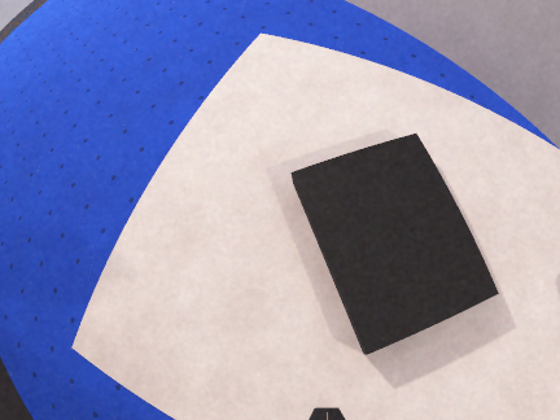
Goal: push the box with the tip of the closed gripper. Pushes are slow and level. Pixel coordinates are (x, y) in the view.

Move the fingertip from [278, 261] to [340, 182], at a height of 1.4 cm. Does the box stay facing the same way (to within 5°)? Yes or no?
No
